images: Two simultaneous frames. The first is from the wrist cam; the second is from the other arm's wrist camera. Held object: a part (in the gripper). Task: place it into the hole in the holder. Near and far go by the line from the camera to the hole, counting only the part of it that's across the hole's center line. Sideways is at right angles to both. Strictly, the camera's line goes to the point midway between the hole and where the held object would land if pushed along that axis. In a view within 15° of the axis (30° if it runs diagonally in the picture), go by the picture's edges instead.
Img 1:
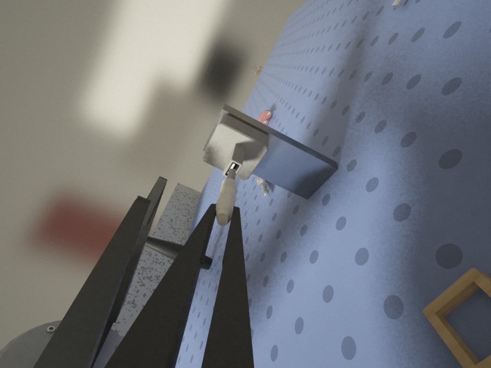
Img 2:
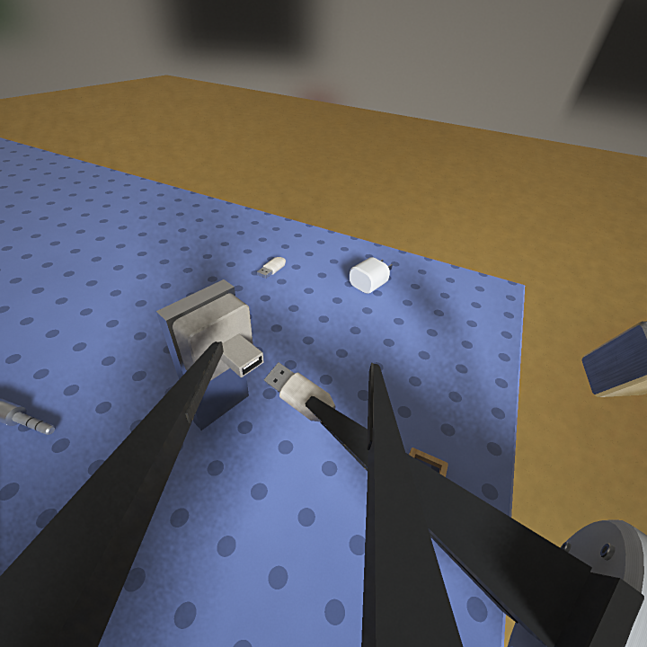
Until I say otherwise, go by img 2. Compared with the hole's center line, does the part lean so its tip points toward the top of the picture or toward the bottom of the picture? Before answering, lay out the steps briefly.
Tip at (272, 372)
20 mm back along its center line: (301, 393)
If it were straight, that would be at (299, 394)
The difference has a component of 2.4 px toward the top of the picture
At about 2.06 px/mm, that's 2.4 / 2.06 = 1.2 mm
Its rear end leans asin(1.2 / 20) = 3° that way, so its tip points toward the bottom of the picture
So: down
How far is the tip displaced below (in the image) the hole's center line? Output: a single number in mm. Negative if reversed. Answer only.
-3.7
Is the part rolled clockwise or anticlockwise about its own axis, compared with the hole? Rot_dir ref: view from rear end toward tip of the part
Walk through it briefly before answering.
Across its tip, its midline runs from (264, 381) to (279, 363)
Matched to the hole, that would run from (263, 379) to (280, 365)
So it's rolled about 22° anticlockwise
So: anticlockwise
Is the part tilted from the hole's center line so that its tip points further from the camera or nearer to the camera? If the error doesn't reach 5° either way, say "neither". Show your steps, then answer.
If it were straight, the part would be seen about 60° from end-on
It's seen about 62° from end-on
Its rear end leans 62 - 60 = 2° further from the camera, so its tip points nearer to the camera
So: neither
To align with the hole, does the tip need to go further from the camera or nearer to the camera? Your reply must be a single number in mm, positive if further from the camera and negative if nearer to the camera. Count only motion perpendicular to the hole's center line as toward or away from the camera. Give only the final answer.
-1.9
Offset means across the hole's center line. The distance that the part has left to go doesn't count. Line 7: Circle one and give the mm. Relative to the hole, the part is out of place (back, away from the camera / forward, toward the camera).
Back, away from the camera, 1.9 mm
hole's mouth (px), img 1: (232, 170)
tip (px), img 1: (232, 176)
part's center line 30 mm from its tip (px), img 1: (224, 208)
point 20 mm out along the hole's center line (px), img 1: (227, 190)
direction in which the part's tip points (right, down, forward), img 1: [0.09, -0.61, 0.79]
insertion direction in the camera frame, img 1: [0.12, -0.65, 0.75]
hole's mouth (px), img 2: (252, 365)
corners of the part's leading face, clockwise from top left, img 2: (278, 361), (280, 365), (266, 383), (263, 379)
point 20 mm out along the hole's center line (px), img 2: (278, 387)
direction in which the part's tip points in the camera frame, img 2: [-0.78, -0.46, 0.43]
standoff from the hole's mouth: 10.9 mm
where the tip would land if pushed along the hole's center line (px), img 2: (258, 361)
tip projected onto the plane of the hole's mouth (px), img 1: (234, 165)
